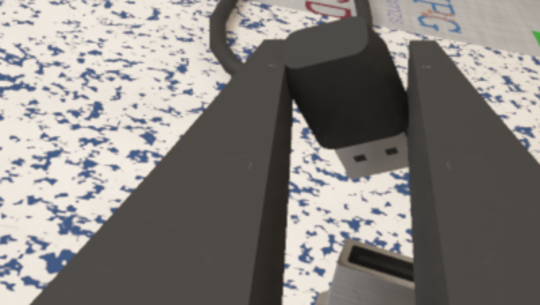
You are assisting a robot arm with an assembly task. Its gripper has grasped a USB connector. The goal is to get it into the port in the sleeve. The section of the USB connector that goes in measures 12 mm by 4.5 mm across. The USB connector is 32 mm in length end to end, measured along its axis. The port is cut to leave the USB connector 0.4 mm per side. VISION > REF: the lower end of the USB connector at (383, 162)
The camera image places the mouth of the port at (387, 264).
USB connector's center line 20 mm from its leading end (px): (349, 91)
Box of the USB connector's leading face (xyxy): [348, 143, 420, 180]
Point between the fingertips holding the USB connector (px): (349, 73)
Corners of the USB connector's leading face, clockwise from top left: (348, 158), (417, 143), (420, 165), (350, 180)
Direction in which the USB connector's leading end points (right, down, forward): [0.28, 0.57, 0.77]
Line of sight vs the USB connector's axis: 36.5°
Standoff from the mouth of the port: 11.4 mm
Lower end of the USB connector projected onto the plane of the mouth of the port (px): (368, 217)
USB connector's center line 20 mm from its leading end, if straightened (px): (414, 56)
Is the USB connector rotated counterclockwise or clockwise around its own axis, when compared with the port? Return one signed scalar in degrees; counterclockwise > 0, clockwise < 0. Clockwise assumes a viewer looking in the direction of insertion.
14.1
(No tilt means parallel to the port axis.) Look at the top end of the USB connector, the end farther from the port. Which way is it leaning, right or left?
Left
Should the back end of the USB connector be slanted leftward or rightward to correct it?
It should be slanted rightward.
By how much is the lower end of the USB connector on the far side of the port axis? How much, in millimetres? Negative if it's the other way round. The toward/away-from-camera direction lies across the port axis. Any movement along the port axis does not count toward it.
11.8
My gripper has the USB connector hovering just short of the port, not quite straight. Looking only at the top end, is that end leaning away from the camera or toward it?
Toward the camera.
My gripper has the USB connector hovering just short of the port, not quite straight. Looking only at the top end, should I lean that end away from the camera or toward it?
Away from the camera.
